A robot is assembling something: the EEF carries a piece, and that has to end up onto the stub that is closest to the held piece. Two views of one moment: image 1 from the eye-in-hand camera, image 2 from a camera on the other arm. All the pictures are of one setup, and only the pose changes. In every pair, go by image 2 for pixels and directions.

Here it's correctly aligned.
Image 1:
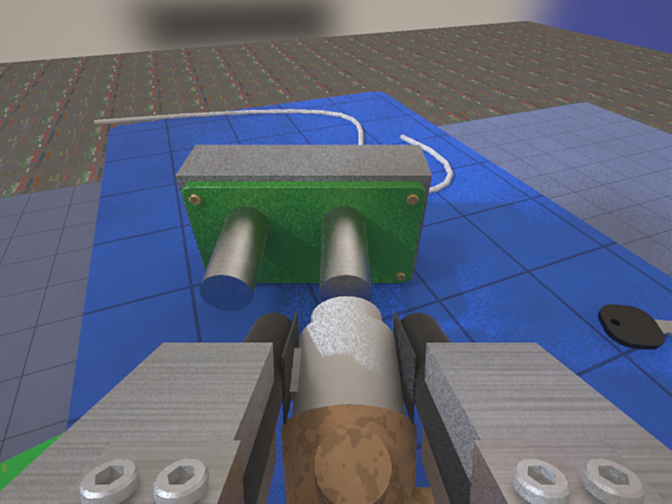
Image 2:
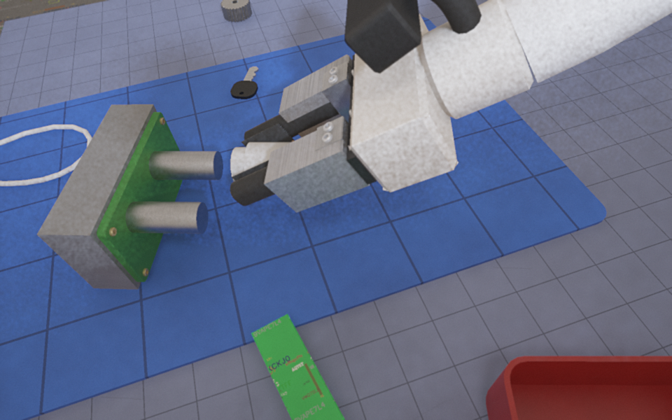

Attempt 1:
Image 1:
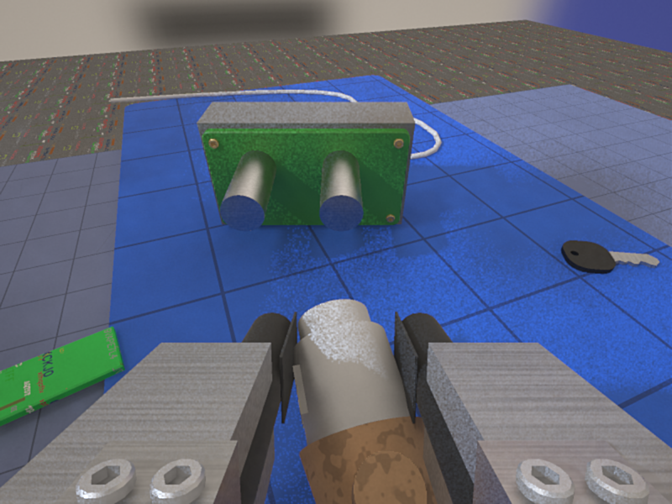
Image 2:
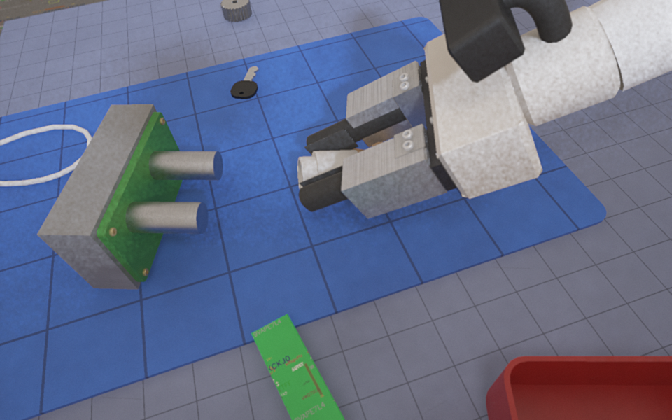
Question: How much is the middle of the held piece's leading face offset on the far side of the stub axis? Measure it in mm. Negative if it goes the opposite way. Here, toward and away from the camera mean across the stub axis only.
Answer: +1.6

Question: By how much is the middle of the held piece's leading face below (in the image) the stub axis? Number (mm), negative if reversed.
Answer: +5.8

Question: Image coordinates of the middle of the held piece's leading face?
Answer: [299, 174]
